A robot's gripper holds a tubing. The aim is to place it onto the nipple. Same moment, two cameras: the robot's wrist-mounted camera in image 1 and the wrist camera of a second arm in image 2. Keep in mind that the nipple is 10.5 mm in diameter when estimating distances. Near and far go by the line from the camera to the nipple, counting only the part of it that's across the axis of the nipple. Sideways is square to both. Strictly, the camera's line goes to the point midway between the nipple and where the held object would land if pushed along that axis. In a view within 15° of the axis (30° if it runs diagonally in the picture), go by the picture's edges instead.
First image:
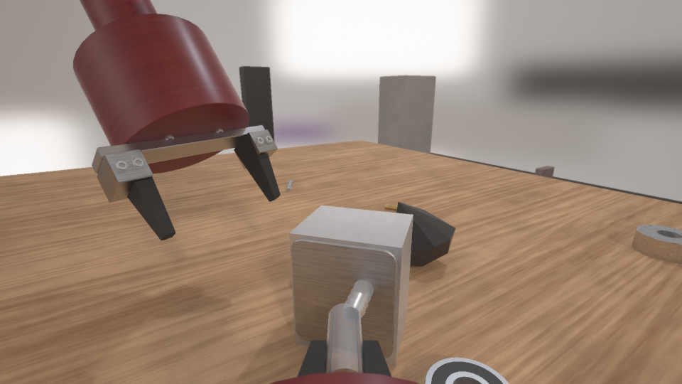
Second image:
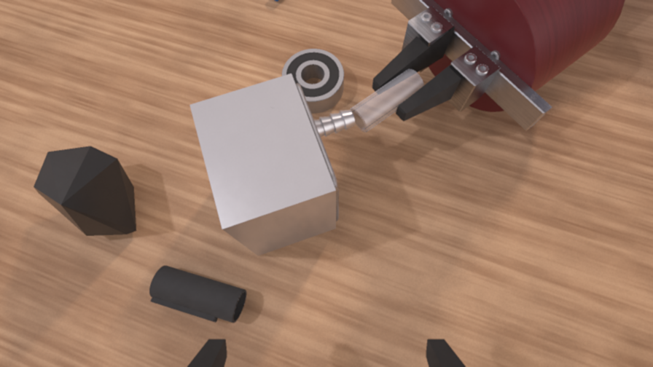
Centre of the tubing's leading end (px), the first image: [344, 316]
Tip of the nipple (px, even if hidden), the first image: [351, 314]
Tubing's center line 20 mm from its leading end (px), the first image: [344, 348]
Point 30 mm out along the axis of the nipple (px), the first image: [329, 363]
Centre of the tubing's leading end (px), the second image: [358, 120]
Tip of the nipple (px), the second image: [352, 117]
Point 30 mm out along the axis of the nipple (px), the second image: [407, 99]
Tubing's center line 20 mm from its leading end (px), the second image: [388, 99]
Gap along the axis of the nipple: 0.0022 m
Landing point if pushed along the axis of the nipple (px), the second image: [354, 121]
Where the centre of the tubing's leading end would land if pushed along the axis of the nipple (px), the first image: [345, 313]
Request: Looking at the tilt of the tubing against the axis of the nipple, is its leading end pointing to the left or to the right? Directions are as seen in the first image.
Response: Left
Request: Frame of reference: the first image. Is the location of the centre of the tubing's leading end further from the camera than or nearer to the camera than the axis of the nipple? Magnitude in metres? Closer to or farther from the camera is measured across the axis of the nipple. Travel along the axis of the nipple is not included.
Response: 0.0010 m further
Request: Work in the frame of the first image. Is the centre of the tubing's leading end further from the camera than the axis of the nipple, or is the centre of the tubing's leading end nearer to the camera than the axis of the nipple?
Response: Further
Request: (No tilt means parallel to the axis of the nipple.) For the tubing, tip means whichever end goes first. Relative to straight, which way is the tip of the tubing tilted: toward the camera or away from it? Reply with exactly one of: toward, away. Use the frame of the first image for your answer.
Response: away
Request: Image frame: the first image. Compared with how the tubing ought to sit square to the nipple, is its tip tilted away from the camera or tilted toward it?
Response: Away from the camera
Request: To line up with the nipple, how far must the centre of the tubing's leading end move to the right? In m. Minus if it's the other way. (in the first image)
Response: +0.0025
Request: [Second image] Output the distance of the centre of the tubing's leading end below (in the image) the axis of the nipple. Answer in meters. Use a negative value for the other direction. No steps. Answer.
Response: +0.0024
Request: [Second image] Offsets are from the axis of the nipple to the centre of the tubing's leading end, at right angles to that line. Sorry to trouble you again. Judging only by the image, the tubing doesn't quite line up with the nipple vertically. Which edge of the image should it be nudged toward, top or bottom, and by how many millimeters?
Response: Top, 2.4 mm
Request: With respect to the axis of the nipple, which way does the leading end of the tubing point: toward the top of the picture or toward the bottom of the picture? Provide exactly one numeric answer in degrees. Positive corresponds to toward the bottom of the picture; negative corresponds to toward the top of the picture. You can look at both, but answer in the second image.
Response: +16
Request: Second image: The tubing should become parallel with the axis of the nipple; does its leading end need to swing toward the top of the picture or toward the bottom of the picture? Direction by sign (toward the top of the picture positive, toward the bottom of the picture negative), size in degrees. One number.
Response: +16
